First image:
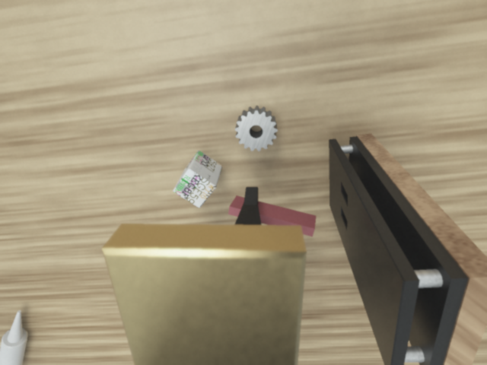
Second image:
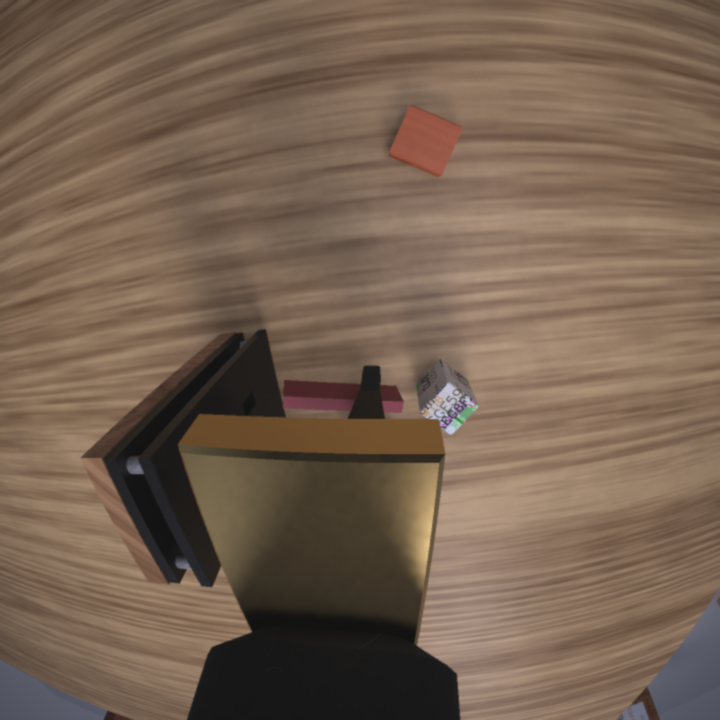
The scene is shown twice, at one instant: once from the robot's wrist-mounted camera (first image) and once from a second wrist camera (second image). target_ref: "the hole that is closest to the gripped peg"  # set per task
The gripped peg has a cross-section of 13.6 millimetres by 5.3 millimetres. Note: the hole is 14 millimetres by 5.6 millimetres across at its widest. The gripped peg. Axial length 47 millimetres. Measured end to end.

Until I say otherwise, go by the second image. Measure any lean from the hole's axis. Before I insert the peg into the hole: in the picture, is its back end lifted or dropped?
Dropped

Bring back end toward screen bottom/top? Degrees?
Toward screen top, 8°

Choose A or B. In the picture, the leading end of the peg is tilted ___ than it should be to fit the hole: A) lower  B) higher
B

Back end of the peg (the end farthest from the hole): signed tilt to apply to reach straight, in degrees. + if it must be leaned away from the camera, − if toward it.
-18°

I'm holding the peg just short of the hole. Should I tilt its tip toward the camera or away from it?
Away from the camera.

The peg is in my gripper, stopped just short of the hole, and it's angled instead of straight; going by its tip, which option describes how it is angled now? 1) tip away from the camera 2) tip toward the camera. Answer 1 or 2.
2

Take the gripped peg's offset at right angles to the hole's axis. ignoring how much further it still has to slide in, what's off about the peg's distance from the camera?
it's too close

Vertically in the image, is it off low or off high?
High

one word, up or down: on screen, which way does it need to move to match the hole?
down

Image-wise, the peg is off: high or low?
High
